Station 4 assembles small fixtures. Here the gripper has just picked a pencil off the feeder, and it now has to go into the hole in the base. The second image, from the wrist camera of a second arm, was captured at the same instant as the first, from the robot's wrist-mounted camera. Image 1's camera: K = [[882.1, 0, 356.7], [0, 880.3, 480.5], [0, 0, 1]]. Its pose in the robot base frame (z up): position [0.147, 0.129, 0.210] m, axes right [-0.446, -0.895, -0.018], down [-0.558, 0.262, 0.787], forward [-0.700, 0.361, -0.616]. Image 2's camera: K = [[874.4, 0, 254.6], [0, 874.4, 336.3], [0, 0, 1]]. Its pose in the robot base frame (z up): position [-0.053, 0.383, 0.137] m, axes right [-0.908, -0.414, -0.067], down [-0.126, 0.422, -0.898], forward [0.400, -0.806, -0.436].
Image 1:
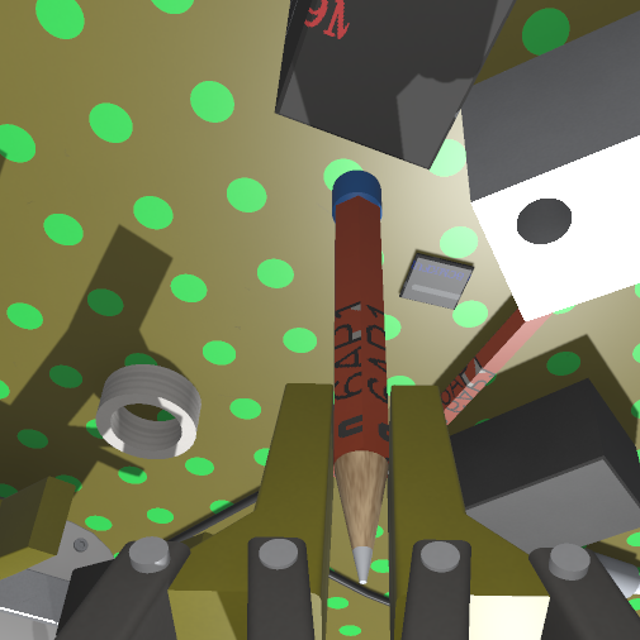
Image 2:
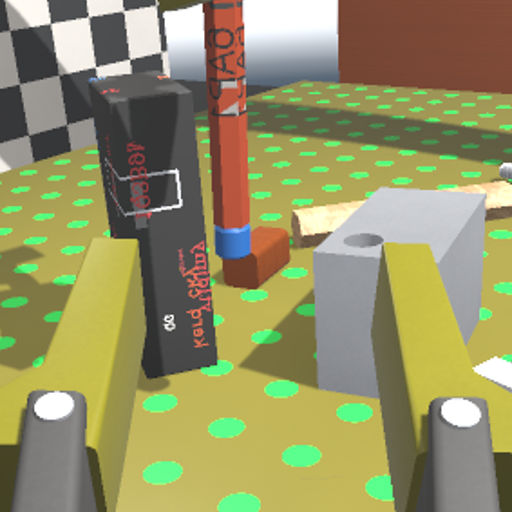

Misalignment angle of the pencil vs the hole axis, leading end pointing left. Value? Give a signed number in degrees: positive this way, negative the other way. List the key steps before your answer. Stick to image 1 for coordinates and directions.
Leading end at (356, 188)
50 mm back along its center line: (359, 365)
If it were straight, that would be at (351, 359)
The difference has a component of 6.7 px right
At about 5.8 px/mm, that's 6.7 / 5.8 = 1.2 mm
Its rear end leans asin(1.2 / 50) = 1° that way, so its leading end points left
Answer: 1
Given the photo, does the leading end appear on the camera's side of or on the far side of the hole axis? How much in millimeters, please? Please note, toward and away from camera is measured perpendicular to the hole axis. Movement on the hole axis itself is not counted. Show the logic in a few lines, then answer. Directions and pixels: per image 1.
Image 1: leading end at (356, 188), hole at (544, 221)
Image 2: leading end at (233, 254), hole at (363, 240)
Let g be the gap along the axis, d the offset away from image 1's camera, and s the offset to the right in image 1
s ≈ -38.5 mm
In image 1 it looks -15.6 mm out along the axis: 0.6 g + 0.79 d + 0.13 s = -15.6
In image 2 it looks -3.1 mm out along the axis: 0.94 g - 0.2 d + 0.28 s = -3.1
Solving: g = 4.6 mm, d = -16.9 mm
Answer: camera's side, 16.9 mm
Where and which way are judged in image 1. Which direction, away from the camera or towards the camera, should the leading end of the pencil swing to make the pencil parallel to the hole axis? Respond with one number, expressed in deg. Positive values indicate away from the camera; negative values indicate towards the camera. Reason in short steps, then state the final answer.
Leading end at (356, 188)
50 mm back along its center line: (359, 365)
If it were straight, that would be at (351, 359)
The difference has a component of 7.1 px away from the camera
At about 4.28 px/mm, that's 7.1 / 4.28 = 1.7 mm
Its rear end leans asin(1.7 / 50) = 2° that way, so its leading end points towards the camera
Answer: 2
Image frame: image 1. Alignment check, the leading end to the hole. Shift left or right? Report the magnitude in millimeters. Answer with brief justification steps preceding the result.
Leading end at (356, 188), hole at (544, 221)
Gap along the axis ≈ 4.4 mm
Pushed straight in, it lands at (357, 176)
Its miss has a component of 182.6 px left
Scale that way ≈ 4.74 px/mm
Offset = 182.6 / 4.74 = 38.5 mm
Answer: right, 38.5 mm
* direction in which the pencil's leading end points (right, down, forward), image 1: [-0.01, -0.80, 0.59]
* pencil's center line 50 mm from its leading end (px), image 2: (225, 71)
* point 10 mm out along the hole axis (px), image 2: (362, 208)
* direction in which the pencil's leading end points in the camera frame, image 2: [0.03, 0.90, 0.44]
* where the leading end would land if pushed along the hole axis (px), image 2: (234, 269)
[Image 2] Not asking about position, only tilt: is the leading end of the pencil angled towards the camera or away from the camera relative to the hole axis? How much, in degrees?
0°
